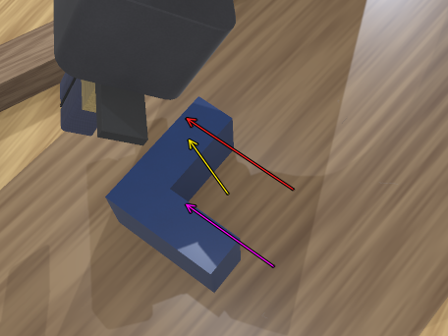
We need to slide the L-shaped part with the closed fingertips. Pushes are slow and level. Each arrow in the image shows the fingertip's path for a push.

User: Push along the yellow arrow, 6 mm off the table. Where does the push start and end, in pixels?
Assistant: From [227, 193] to [189, 140]

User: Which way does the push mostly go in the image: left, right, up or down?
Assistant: up

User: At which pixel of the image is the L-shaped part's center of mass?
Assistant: [181, 196]

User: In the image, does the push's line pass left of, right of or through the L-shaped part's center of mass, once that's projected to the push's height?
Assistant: Right of it

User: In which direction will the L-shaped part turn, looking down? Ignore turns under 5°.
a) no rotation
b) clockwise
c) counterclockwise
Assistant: c
